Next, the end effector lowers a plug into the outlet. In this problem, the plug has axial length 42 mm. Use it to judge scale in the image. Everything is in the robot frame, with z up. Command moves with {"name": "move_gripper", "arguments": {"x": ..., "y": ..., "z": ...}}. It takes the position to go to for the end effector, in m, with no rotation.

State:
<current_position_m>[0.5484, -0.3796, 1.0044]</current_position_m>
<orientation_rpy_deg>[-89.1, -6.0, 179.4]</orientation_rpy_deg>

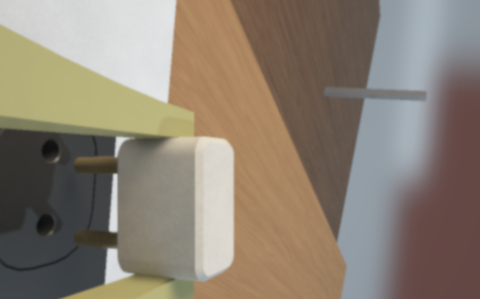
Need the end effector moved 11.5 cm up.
{"name": "move_gripper", "arguments": {"x": 0.5484, "y": -0.3796, "z": 1.1194}}
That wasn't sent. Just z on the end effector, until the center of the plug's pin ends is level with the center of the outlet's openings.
{"name": "move_gripper", "arguments": {"x": 0.5484, "y": -0.3796, "z": 1.0003}}
